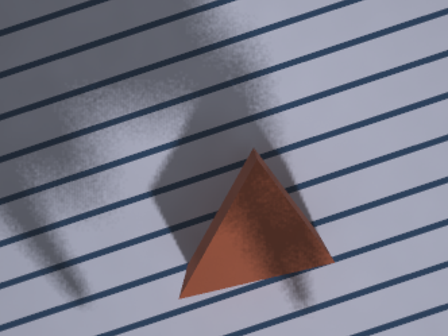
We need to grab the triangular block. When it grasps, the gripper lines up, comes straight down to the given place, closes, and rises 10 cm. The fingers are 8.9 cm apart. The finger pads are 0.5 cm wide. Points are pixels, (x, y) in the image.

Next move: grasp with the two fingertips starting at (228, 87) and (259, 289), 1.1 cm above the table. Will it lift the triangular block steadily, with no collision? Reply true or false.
true
